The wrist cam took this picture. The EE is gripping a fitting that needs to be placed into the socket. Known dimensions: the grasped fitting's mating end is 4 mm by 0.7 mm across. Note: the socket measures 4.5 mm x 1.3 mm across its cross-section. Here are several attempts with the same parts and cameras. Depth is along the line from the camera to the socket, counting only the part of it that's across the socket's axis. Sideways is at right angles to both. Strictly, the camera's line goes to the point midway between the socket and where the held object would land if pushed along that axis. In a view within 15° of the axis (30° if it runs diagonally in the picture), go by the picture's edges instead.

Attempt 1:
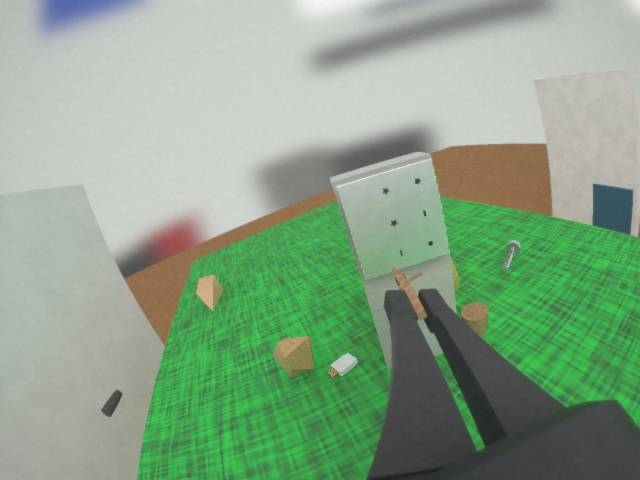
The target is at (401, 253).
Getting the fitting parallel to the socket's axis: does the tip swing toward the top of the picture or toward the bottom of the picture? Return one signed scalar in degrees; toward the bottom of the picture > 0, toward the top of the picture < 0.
-3

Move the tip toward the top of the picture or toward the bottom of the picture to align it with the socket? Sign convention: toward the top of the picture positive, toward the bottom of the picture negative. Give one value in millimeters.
2.8

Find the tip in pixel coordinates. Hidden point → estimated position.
(392, 266)

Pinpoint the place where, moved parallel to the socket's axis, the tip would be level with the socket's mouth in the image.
(387, 257)

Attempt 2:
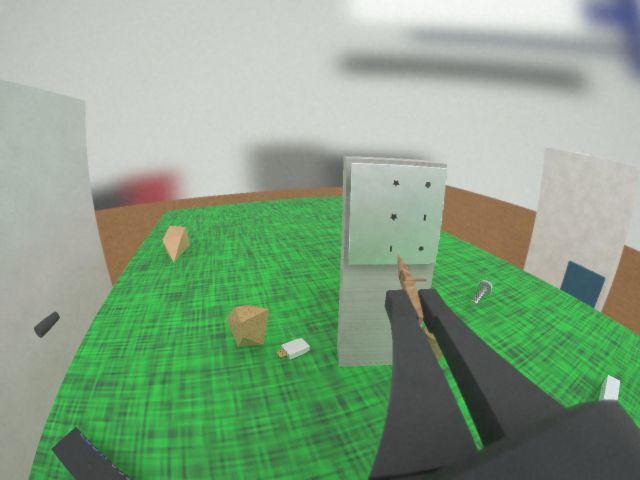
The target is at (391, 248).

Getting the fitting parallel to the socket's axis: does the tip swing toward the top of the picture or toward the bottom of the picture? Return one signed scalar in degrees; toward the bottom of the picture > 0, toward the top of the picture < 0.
6

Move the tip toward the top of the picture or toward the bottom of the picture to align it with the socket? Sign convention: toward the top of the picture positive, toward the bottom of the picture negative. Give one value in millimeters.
-1.0

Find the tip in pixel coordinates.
(398, 256)

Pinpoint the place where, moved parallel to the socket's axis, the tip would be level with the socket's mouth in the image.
(392, 247)

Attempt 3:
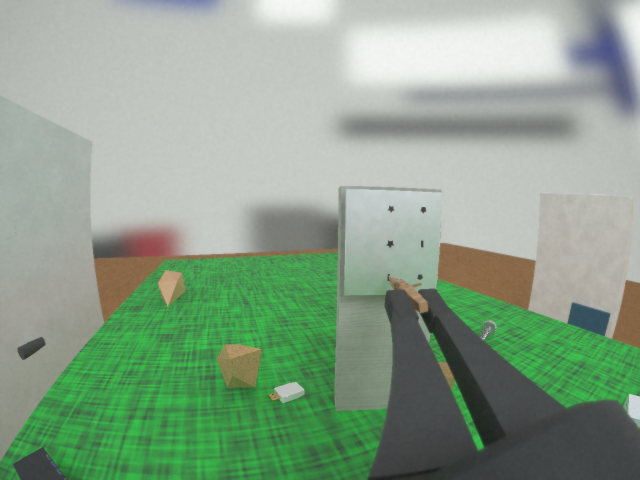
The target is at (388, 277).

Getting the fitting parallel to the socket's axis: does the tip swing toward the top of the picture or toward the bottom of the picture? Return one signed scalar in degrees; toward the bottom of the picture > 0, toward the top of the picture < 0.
-2

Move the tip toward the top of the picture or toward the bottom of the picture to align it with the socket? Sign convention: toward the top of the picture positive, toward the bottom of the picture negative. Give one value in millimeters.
0.0

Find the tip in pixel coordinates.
(389, 279)

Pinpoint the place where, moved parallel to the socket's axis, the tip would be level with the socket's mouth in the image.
(388, 277)

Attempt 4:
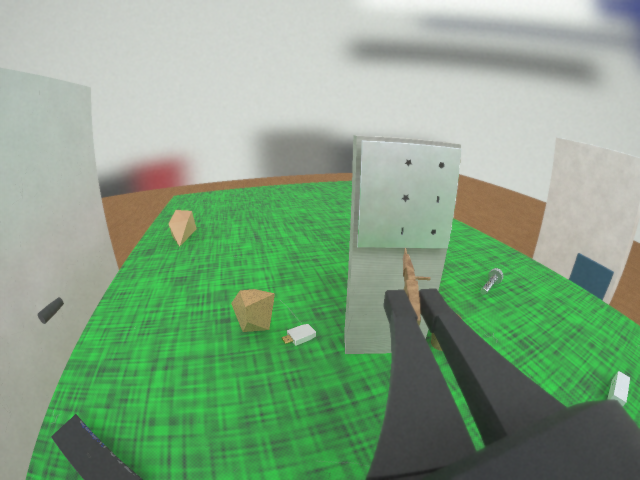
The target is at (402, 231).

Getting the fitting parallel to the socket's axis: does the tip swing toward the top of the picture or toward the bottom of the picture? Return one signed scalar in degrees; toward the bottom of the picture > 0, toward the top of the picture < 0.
10

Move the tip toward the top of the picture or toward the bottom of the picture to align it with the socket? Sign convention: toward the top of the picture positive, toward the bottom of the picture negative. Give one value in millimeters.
7.2

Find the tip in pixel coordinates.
(404, 250)

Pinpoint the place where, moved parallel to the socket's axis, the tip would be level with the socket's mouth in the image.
(400, 242)

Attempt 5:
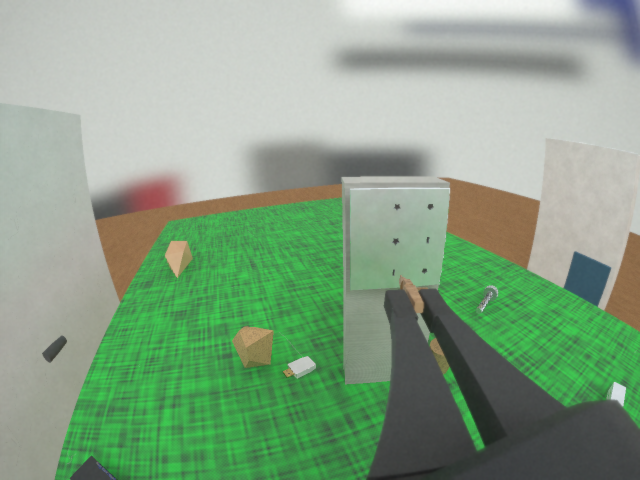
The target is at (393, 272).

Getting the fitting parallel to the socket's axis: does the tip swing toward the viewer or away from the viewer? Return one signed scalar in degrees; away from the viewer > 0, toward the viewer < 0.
-17

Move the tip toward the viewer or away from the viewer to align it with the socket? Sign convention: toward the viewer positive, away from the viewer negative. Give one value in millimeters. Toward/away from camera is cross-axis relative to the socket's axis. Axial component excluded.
1.7

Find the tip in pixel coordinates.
(400, 278)

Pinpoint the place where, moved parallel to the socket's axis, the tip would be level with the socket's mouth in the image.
(397, 273)

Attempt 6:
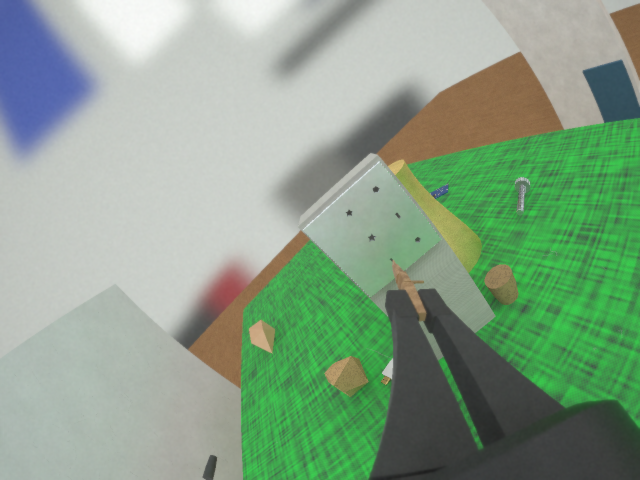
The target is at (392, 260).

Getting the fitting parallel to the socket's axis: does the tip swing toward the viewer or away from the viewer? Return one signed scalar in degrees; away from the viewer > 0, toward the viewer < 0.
0

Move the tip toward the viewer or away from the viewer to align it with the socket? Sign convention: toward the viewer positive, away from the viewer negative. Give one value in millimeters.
-3.5

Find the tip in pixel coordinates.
(393, 263)

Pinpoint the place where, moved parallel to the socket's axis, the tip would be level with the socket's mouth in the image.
(389, 256)

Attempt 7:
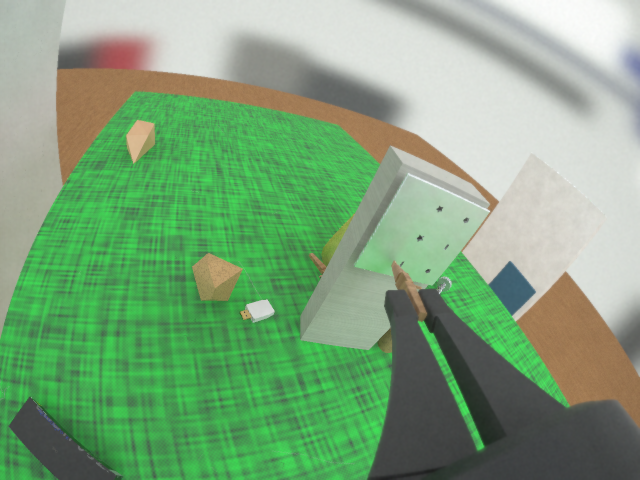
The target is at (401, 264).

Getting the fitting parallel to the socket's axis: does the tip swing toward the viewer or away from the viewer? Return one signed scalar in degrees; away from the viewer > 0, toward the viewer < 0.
-18

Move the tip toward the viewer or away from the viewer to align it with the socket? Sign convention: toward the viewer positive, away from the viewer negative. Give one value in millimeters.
-3.9

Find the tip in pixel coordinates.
(393, 263)

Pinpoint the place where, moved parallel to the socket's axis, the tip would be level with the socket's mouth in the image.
(392, 262)

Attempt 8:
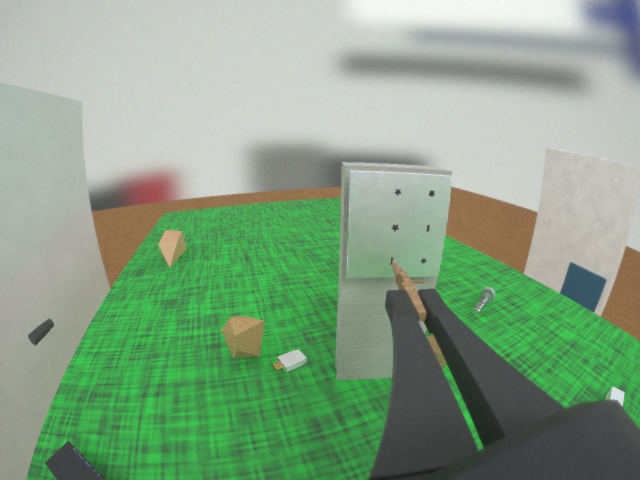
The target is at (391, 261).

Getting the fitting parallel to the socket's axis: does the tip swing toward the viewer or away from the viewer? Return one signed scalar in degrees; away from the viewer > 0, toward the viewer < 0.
0

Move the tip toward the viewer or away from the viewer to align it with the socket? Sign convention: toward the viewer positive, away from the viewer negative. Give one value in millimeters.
0.0

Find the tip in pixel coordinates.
(393, 263)

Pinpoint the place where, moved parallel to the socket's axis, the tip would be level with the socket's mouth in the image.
(391, 261)
